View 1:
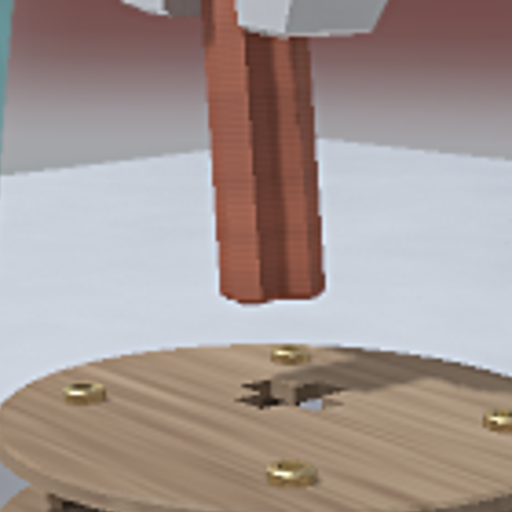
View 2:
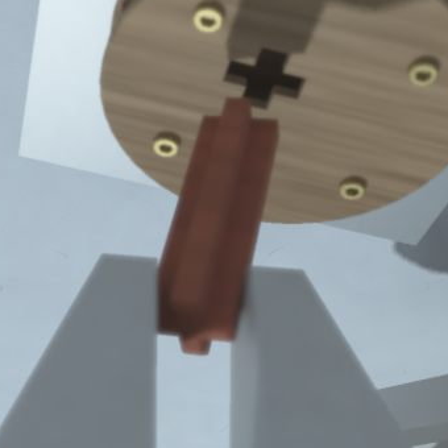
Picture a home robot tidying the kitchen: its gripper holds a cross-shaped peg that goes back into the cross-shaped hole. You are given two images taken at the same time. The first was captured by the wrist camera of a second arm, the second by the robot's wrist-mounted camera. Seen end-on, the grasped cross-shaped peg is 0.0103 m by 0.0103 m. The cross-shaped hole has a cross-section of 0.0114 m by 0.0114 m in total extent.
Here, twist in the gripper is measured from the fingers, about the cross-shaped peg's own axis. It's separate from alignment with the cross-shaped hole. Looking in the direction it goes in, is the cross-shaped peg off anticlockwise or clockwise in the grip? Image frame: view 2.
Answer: anticlockwise
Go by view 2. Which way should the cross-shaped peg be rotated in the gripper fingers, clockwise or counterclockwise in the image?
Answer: Clockwise
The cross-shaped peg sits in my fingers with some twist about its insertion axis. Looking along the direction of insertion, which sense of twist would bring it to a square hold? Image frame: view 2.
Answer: Clockwise
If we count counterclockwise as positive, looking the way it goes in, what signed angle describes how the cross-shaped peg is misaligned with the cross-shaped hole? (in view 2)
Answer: 21°
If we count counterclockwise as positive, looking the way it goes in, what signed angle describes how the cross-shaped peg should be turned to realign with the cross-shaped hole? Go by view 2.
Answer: -21°
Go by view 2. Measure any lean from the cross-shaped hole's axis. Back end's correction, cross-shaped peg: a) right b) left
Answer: a
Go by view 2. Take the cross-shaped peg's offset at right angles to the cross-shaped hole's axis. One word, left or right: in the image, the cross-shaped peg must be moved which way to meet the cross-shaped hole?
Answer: right
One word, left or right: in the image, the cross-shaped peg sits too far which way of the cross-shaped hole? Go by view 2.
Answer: left
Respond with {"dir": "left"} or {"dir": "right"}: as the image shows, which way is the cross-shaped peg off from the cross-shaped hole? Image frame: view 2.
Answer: {"dir": "left"}
